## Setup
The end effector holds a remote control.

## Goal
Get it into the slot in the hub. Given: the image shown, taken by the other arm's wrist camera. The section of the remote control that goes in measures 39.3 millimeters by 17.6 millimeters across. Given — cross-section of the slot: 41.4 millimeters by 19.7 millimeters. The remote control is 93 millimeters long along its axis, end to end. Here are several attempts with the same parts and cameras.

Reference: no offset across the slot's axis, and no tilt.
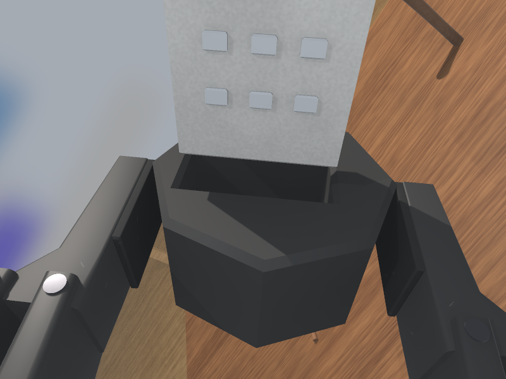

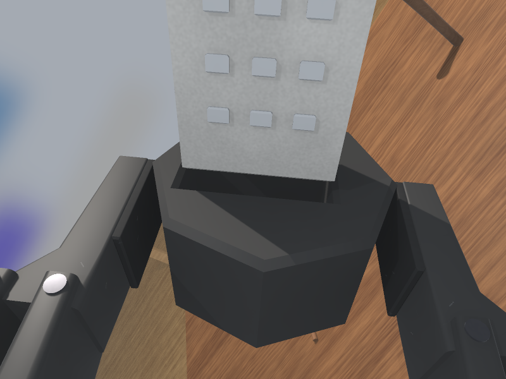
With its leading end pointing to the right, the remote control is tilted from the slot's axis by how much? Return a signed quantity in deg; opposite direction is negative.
0

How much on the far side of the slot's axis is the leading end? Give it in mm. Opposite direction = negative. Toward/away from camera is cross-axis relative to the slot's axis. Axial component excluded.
0.3

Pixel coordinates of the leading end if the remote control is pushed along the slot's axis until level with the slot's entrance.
(259, 169)

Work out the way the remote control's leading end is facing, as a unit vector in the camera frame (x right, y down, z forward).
[-0.04, 0.77, 0.64]

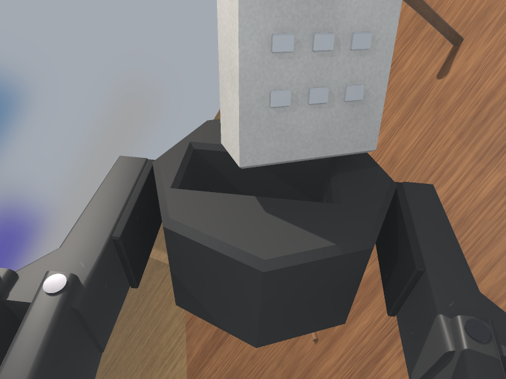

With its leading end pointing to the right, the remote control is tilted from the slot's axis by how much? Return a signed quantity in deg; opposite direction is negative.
3

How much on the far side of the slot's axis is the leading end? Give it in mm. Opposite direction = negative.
4.1

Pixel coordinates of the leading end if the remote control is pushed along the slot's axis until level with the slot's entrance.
(295, 165)

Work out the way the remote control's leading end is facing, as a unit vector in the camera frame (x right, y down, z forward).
[-0.01, 0.89, 0.46]

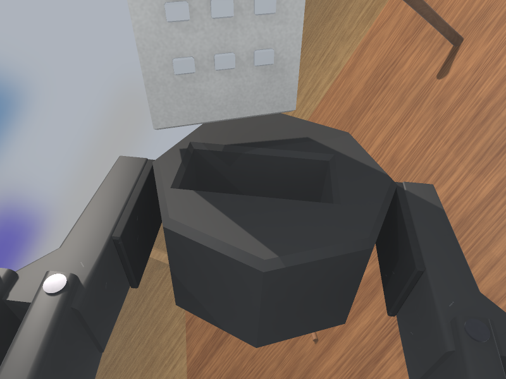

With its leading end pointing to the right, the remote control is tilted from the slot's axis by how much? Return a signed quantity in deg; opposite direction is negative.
2

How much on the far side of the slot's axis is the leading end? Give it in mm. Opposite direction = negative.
14.1

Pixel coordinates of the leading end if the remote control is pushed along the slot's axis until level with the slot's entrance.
(221, 141)

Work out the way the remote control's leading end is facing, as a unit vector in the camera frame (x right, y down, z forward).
[0.00, 0.75, 0.66]

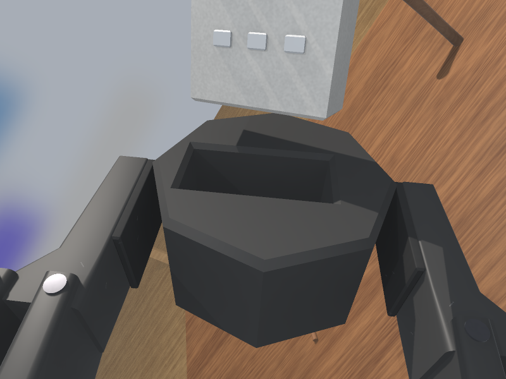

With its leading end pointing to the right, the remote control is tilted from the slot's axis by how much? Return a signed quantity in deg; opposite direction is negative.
-1

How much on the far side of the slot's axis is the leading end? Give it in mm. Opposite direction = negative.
12.1

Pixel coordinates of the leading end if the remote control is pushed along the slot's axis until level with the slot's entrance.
(263, 146)

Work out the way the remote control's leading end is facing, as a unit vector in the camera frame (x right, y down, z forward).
[-0.07, 0.92, 0.38]

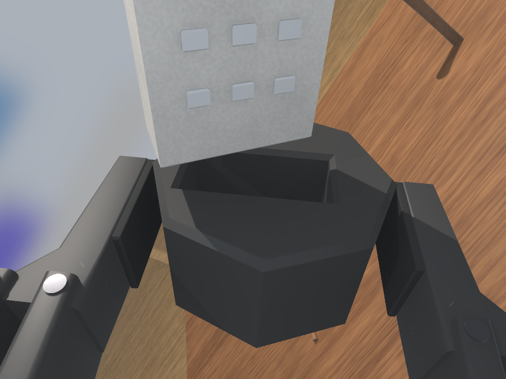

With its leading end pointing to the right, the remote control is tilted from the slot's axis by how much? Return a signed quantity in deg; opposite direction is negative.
0

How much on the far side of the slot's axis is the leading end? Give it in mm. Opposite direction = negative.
0.1

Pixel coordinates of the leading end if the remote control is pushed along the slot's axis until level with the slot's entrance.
(229, 168)

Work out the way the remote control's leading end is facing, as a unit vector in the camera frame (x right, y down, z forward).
[-0.04, 0.74, 0.67]

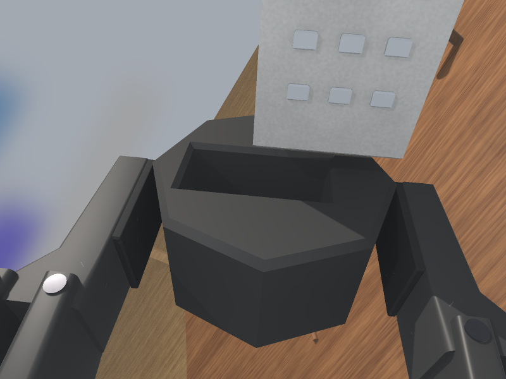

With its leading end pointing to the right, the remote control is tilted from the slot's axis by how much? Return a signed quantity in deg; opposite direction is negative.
-1

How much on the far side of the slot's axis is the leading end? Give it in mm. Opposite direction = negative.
8.5

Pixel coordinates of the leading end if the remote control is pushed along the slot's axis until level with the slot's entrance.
(320, 160)

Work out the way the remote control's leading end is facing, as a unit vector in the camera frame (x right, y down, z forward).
[-0.05, 0.75, 0.65]

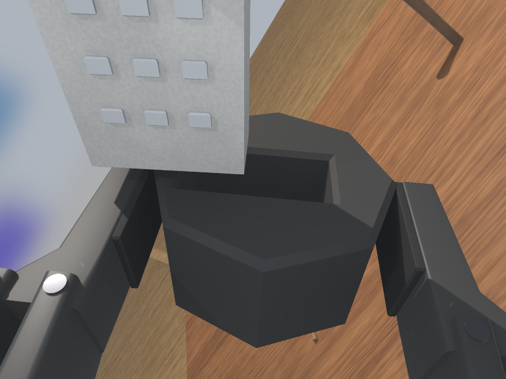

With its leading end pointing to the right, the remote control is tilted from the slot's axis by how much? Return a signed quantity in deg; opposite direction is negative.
2

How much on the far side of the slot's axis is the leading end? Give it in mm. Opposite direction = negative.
2.9

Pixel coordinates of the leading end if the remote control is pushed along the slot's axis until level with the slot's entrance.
(176, 165)

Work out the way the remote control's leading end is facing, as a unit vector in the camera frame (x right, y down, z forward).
[-0.02, 0.70, 0.71]
